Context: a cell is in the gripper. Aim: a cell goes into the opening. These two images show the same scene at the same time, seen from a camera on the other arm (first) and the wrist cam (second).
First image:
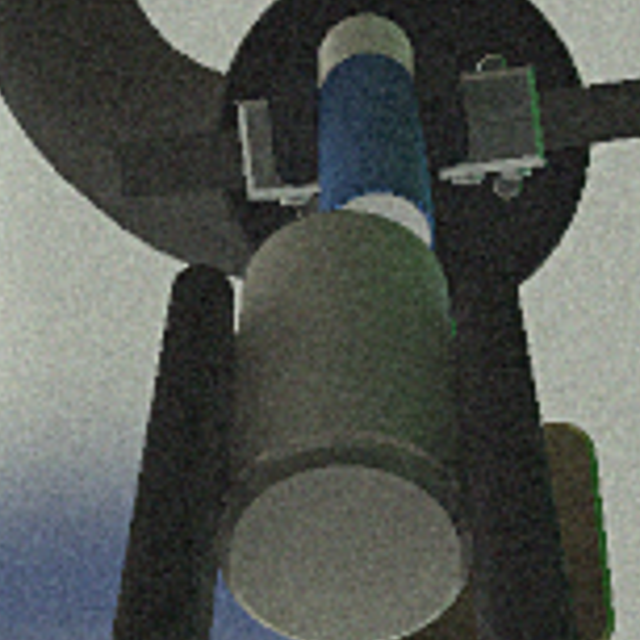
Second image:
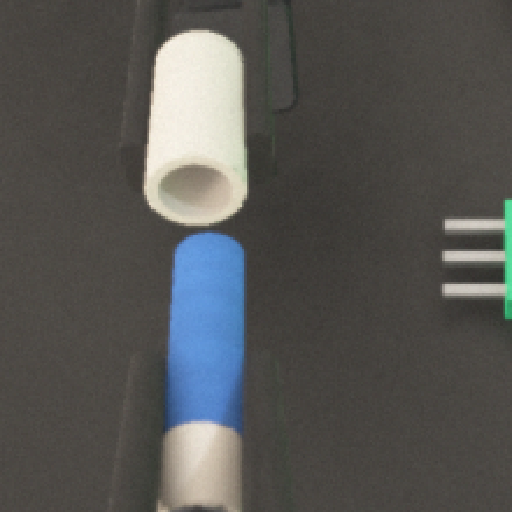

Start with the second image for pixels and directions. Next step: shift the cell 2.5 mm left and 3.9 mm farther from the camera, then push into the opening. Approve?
Yes. It's already straight, so go ahead.
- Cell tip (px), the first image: [378, 240]
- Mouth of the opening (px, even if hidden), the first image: [344, 299]
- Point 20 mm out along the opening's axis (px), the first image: [344, 191]
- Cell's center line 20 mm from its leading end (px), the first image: [371, 146]
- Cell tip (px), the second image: [210, 254]
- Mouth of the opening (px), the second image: [195, 191]
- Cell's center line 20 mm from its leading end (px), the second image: [205, 364]
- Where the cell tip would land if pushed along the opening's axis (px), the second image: [211, 175]
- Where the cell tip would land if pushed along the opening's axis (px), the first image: [381, 336]
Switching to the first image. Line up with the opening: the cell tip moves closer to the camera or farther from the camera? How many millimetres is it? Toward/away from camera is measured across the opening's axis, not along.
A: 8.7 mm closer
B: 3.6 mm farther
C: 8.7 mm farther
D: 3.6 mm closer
D
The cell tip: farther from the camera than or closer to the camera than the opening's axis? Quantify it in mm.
3.6 mm farther
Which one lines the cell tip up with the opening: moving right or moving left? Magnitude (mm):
3.0 mm left
